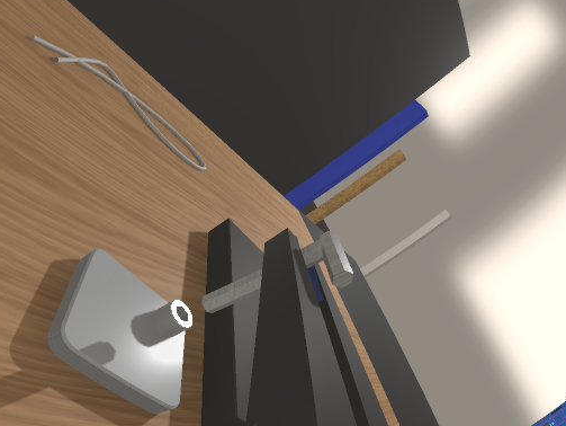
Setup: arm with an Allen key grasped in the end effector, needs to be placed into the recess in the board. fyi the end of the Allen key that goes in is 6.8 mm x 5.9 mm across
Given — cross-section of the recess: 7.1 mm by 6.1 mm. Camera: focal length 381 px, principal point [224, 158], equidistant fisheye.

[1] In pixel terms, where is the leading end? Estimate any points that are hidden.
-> [206, 305]

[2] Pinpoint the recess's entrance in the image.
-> [182, 313]

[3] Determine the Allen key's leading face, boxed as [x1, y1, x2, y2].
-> [201, 298, 210, 312]

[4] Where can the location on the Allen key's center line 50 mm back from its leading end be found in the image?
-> [337, 241]

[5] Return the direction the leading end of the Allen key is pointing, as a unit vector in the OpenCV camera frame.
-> [-0.84, 0.49, 0.21]

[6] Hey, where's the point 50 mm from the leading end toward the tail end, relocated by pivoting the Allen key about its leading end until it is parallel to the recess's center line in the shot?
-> [329, 229]

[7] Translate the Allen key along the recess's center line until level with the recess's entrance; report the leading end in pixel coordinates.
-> [181, 318]

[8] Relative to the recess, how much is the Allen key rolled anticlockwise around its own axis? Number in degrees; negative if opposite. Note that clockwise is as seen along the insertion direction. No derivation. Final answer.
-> -2

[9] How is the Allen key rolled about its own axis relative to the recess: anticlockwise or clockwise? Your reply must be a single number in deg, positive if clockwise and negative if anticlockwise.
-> 2

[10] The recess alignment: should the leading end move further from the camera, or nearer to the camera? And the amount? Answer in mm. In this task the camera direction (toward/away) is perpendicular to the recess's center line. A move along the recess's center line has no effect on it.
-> Further, 2.1 mm

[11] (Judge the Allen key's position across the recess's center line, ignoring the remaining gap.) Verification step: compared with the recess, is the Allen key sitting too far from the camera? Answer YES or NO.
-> NO

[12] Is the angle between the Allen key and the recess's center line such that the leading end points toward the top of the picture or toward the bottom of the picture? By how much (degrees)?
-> Up, 5 deg

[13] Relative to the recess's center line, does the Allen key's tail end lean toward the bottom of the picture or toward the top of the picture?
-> Down

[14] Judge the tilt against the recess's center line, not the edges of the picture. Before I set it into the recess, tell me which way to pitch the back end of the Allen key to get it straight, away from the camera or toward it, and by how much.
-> Toward the camera by 4°

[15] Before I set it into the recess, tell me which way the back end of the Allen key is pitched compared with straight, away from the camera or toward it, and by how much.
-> Away from the camera by 4°

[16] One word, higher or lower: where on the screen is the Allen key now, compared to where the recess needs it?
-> lower

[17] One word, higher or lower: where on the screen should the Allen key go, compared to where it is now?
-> higher
